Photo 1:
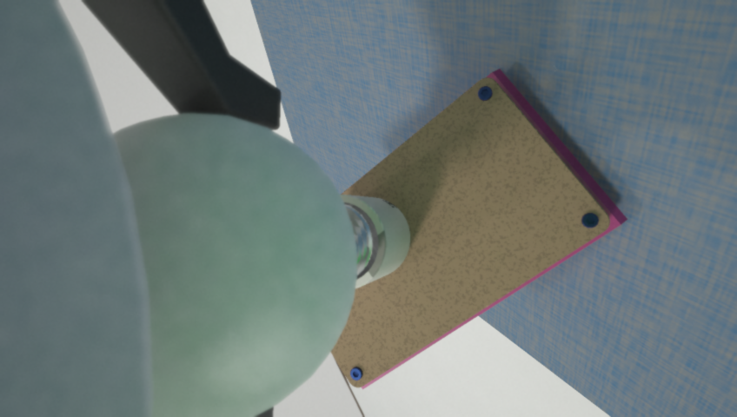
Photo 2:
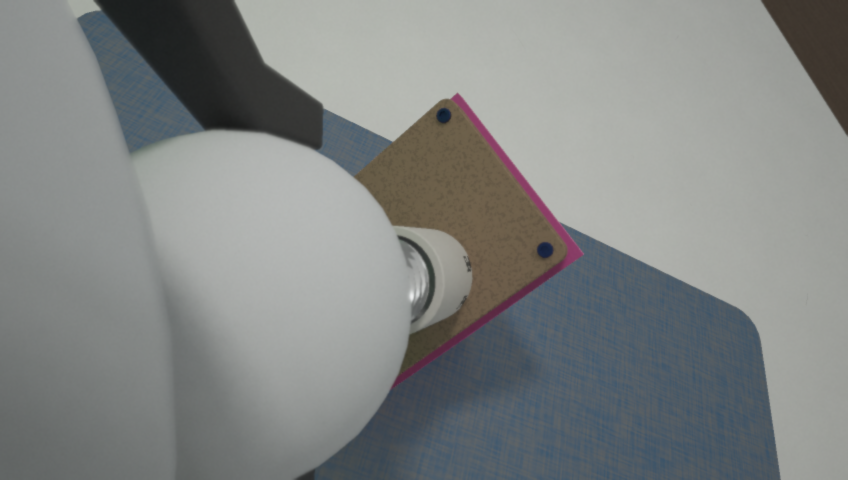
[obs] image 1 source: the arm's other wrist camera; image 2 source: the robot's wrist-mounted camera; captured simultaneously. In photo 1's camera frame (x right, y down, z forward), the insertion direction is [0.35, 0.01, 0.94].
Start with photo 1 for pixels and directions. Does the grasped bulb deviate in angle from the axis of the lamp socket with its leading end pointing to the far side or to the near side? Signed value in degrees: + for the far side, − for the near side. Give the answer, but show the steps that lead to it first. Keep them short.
Leading end at [337, 242]
50 mm back along its center line: [239, 259]
If it were straight, that would be at [239, 258]
The difference has a component of 0.1 px to the far side
At about 3.9 px/mm, that's 0.1 / 3.9 = 0.0 mm
Its tail end leans asin(0.0 / 50) = 0° that way
=> 0
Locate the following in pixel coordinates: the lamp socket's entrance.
[340, 242]
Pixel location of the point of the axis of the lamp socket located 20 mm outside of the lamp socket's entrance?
[311, 247]
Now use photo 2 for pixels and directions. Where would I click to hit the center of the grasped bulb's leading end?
[388, 282]
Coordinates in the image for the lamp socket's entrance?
[391, 281]
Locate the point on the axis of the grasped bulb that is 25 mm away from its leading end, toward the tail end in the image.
[343, 289]
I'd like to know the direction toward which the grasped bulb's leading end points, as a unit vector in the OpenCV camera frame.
[0.35, 0.02, 0.94]
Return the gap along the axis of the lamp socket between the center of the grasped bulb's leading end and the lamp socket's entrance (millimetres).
2.3
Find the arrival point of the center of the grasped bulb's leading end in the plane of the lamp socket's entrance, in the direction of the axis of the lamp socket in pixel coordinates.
[391, 281]
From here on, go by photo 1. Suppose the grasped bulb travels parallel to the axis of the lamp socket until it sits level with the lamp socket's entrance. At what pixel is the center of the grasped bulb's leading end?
[340, 242]
